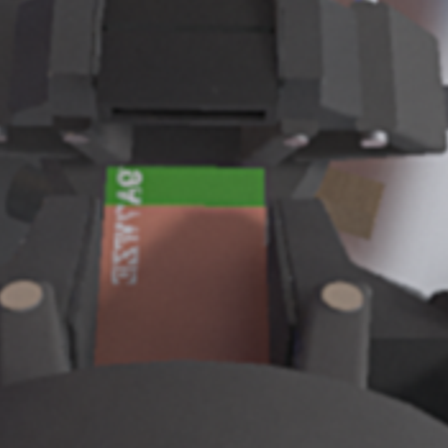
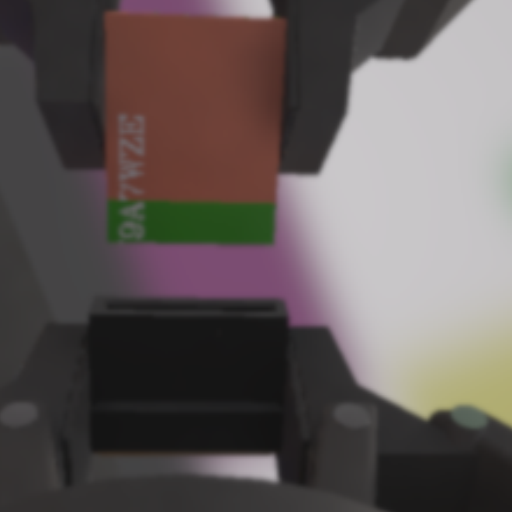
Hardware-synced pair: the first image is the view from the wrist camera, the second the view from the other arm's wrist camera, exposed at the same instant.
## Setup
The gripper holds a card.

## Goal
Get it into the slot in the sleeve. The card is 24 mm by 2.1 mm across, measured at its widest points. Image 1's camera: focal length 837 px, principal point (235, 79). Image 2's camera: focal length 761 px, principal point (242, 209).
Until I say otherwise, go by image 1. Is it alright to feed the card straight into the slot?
Yes. It's lined up and straight, so push it straight in.

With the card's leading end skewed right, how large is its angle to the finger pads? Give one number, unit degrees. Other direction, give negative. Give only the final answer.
0.0
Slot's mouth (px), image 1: (186, 114)
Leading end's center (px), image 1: (185, 170)
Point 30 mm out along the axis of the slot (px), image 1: (183, 298)
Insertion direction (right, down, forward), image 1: [-0.01, -0.86, 0.51]
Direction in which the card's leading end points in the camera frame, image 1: [-0.01, -0.86, 0.51]
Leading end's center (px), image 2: (191, 242)
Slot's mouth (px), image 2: (190, 305)
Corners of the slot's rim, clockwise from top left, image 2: (107, 301), (271, 303), (272, 310), (105, 308)
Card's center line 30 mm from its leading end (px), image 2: (196, 30)
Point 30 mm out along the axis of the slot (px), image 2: (194, 103)
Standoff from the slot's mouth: 10 mm
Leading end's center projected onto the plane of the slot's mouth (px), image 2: (190, 305)
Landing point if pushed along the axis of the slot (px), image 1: (186, 114)
